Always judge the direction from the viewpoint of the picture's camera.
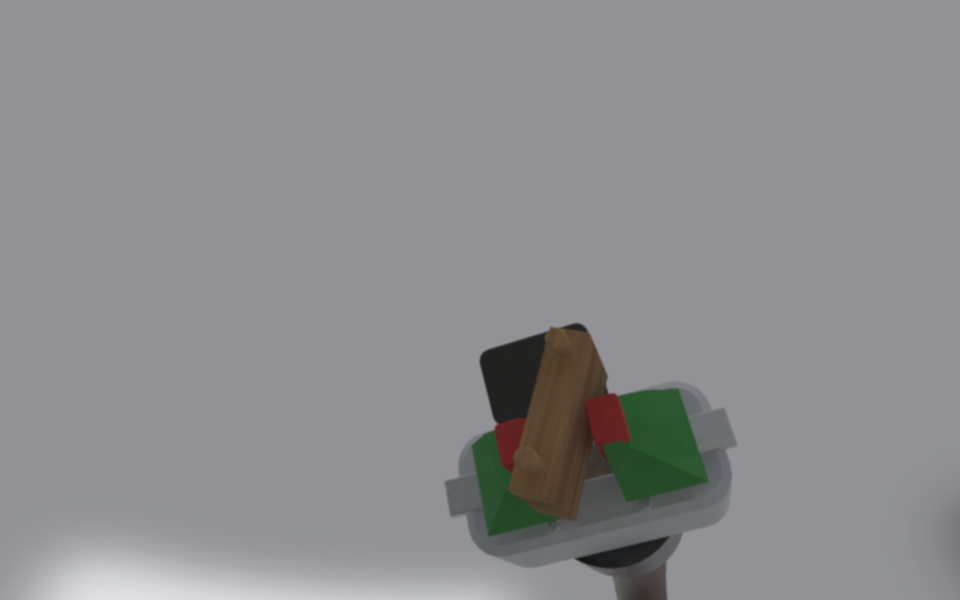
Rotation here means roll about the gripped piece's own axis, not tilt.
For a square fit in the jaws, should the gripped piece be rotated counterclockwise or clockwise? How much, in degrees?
27.2° counterclockwise
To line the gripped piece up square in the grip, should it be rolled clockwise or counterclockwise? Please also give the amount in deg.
27.2° counterclockwise
